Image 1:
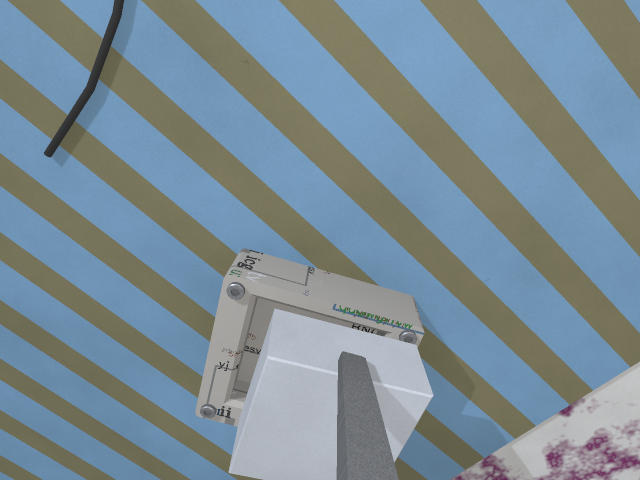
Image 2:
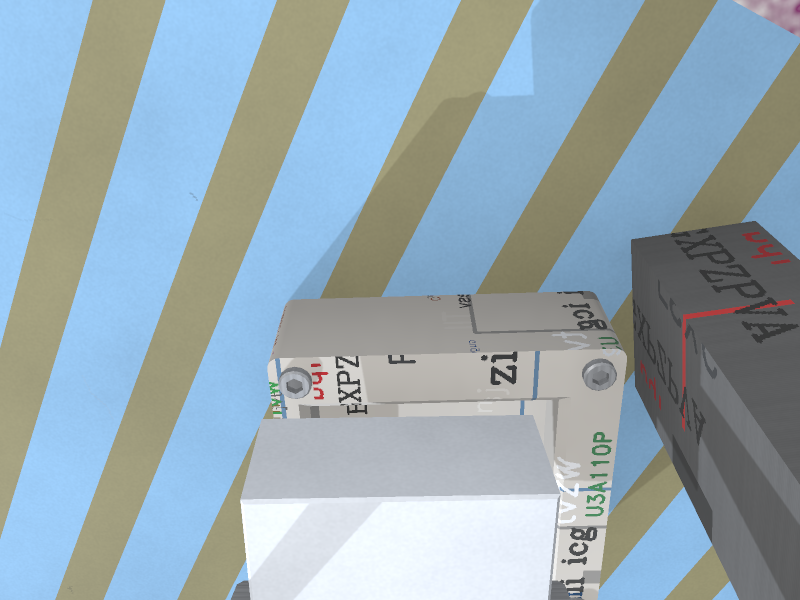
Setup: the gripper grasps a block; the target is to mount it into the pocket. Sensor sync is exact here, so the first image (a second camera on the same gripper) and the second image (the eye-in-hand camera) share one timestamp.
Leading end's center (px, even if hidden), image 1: (324, 380)
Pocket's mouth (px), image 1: (303, 370)
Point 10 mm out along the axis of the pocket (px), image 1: (301, 387)
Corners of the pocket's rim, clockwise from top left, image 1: (254, 299), (386, 335), (346, 431), (228, 401)
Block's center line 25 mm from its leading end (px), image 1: (325, 436)
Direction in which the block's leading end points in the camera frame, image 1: [-0.02, -0.44, 0.90]
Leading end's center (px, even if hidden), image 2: (398, 524)
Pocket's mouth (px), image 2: (435, 504)
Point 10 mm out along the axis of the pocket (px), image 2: (437, 537)
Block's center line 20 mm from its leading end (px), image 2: (400, 597)
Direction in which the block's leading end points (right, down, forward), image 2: [-0.03, -0.39, 0.92]
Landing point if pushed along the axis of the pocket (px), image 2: (398, 481)
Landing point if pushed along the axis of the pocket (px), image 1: (325, 359)

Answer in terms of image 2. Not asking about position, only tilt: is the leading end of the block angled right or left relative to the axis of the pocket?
Left

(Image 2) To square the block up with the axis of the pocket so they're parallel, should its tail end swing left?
Yes

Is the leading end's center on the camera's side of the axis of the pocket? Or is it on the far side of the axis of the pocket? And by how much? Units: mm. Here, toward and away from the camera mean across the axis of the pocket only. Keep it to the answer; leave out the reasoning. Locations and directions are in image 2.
Camera's side, 6.9 mm

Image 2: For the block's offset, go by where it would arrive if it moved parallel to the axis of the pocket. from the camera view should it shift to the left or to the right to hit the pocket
to the right

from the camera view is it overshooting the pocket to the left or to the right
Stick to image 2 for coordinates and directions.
to the left

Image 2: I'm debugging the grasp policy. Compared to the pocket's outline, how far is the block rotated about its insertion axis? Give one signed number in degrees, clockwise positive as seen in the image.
1.8°

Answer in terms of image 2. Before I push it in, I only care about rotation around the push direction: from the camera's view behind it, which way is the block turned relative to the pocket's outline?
Clockwise

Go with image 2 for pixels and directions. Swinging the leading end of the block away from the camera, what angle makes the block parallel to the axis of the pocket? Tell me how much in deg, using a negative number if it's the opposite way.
-4.4

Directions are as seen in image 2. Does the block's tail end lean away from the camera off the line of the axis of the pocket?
No
